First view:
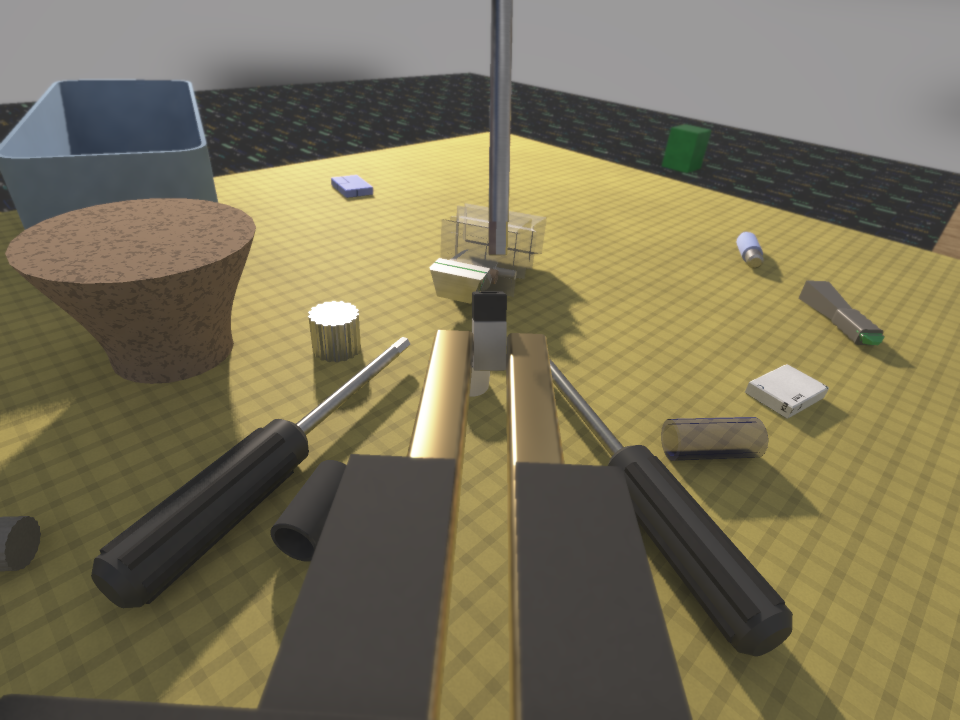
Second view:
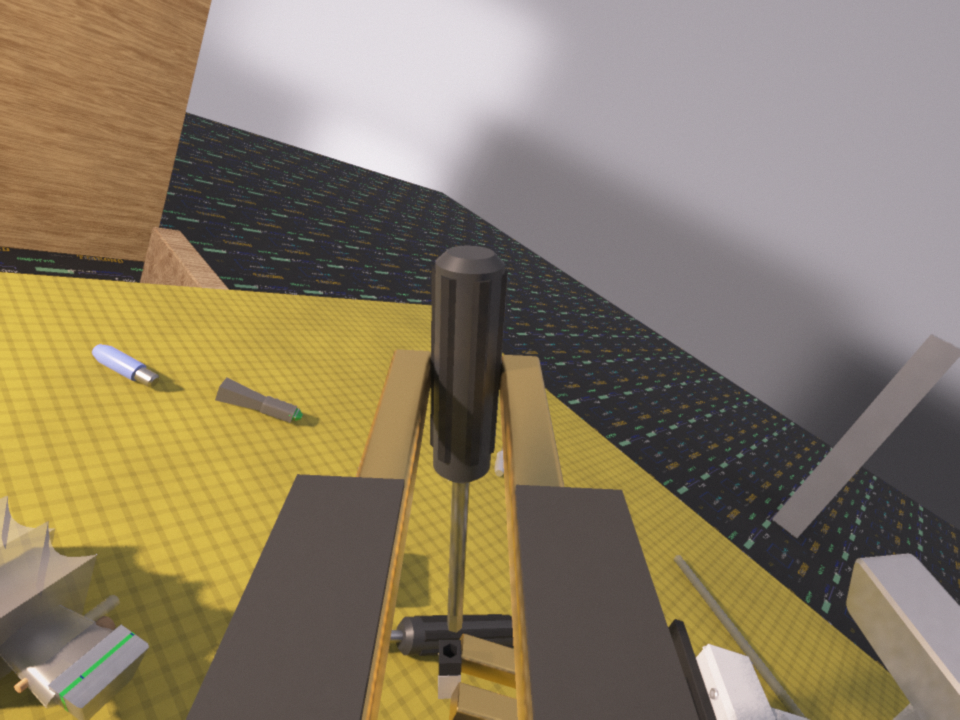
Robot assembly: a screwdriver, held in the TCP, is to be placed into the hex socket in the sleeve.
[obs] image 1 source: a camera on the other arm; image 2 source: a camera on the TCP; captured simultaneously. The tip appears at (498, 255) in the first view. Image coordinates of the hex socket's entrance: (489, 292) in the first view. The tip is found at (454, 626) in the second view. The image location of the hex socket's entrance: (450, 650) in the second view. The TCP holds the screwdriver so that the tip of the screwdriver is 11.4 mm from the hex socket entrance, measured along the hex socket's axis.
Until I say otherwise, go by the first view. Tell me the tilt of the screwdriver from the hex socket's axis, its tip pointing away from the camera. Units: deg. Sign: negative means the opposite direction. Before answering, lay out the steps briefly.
Tip at (498, 255)
50 mm back along its center line: (500, 77)
If it were straight, that would be at (499, 77)
The difference has a component of 0.0 px toward the camera
At about 1.02 px/mm, that's 0.0 / 1.02 = 0.0 mm
Its back end leans asin(0.0 / 50) = 0° that way
=> 0

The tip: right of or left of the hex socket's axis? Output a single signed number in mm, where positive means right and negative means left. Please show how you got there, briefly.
Tip at (498, 255), hex socket at (489, 292)
Gap along the axis ≈ 11.4 mm
Pushed straight in, it lands at (497, 293)
Its miss has a component of 8.4 px right
Scale that way ≈ 3.23 px/mm
Offset = 8.4 / 3.23 = 2.6 mm
=> 2.6

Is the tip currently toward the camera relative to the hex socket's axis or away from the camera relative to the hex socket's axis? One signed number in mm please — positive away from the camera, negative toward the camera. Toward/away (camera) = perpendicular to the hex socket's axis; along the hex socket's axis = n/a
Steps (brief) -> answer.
The first view: tip at (498, 255), hex socket at (489, 292)
The second view: tip at (454, 626), hex socket at (450, 650)
Let g be the gap along the axis, d the offset away from the first view's camera, and s the offset to the right in the first view
s ≈ 2.6 mm
In the first view it looks 11.2 mm out along the axis: 1.0 g + 0.09 d = 11.2
In the second view it looks 1.4 mm across the axis (right is positive): -1.0 d + 0.06 s = 1.4
Solving: g = 11.3 mm, d = -1.2 mm
=> -1.2

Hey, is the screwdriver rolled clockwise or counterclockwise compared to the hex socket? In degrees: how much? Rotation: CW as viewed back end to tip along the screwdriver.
counterclockwise, 12°
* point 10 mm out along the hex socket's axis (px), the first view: (489, 260)
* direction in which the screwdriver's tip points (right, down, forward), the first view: [-0.01, 0.98, 0.20]
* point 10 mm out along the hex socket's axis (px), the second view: (450, 634)
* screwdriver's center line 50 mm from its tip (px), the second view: (458, 533)
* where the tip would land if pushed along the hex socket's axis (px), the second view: (453, 645)

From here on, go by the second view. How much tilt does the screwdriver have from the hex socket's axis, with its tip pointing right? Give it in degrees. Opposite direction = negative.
0

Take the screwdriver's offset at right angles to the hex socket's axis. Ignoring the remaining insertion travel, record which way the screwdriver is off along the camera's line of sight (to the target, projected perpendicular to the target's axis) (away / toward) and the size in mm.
Away, 2.5 mm
